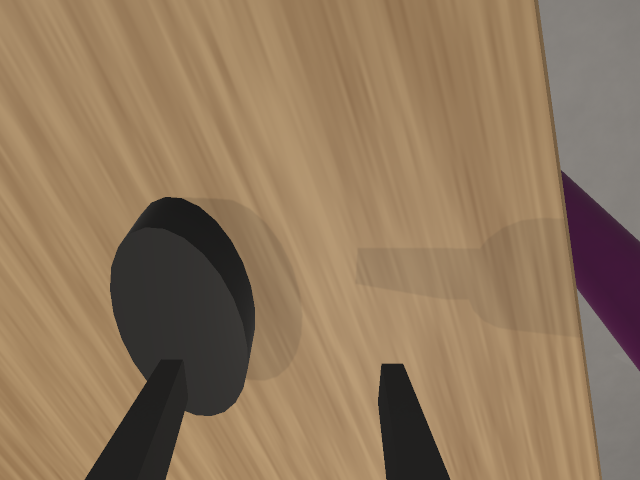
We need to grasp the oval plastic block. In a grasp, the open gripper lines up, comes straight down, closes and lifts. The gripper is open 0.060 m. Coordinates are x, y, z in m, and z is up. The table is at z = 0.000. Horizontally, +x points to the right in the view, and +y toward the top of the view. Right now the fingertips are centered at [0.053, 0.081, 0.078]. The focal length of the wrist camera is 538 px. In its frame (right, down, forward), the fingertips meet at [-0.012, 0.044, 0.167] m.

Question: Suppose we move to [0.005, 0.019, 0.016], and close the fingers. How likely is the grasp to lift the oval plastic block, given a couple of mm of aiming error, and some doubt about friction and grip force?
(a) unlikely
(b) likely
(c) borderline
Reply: c

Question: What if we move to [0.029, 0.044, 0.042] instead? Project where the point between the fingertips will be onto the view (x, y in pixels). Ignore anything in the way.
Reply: [231, 388]

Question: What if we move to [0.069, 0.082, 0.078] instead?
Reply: [334, 377]

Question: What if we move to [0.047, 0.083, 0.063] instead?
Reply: [267, 343]

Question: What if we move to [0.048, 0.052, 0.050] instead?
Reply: [276, 386]
